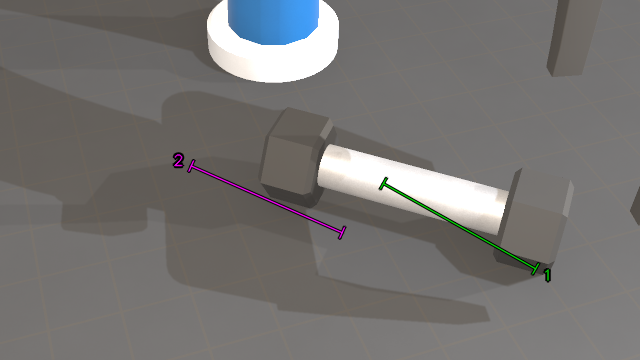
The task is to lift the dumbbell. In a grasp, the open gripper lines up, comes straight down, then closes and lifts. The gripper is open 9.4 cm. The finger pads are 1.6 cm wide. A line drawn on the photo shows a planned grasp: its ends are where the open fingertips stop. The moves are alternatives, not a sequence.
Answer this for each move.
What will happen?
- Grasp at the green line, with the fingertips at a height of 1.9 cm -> A finger hits the dumbbell on the way in.
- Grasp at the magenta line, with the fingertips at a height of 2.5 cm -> The fingers miss it, and close on air.
